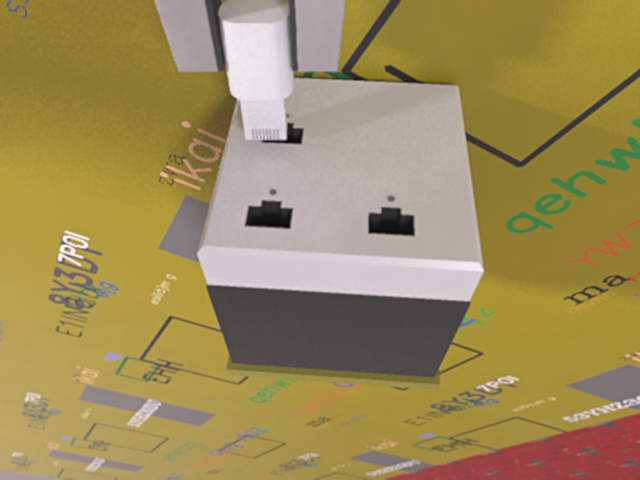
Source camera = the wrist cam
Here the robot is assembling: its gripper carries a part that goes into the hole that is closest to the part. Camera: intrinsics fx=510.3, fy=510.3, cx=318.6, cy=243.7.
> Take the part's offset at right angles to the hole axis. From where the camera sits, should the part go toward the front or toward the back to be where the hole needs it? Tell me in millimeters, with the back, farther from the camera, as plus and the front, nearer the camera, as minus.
+2 mm

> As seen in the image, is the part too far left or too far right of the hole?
Too far left

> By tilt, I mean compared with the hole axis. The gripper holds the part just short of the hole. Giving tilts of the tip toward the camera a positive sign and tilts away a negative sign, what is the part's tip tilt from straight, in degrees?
+2.2°

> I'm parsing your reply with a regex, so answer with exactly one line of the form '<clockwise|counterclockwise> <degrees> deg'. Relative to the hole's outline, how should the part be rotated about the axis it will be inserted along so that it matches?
clockwise 4.2 deg
